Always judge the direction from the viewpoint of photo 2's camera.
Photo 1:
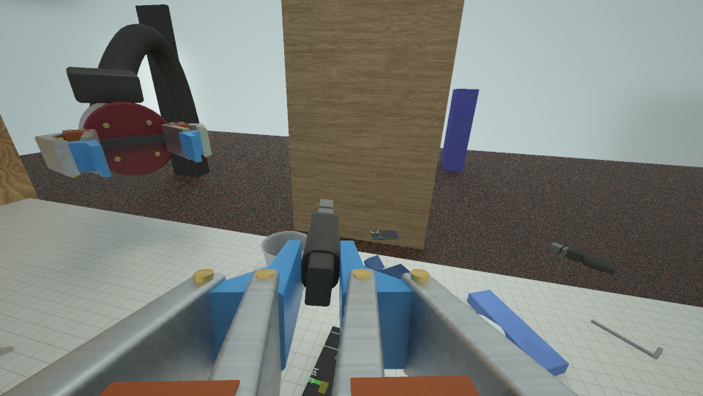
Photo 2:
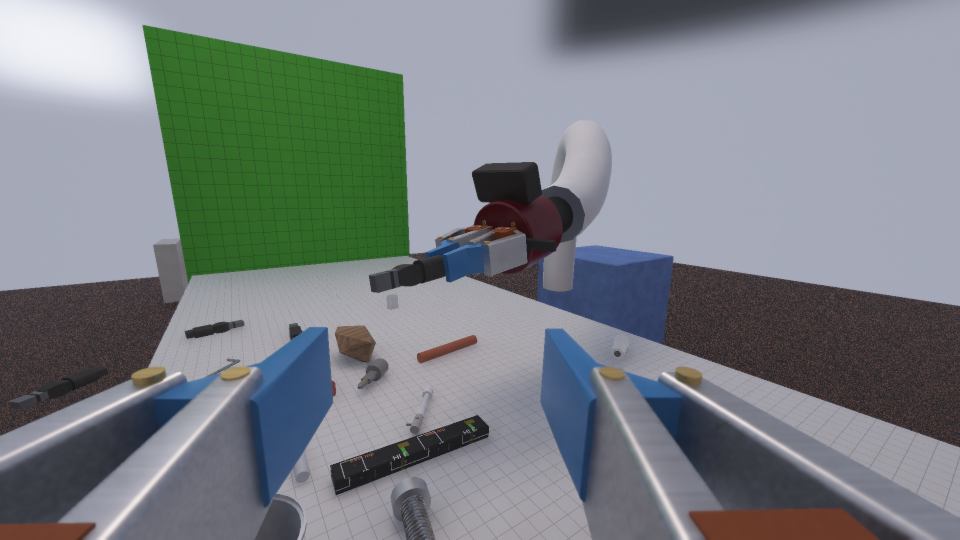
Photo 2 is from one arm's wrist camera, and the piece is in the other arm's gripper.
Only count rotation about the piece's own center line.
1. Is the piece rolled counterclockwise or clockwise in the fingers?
counterclockwise
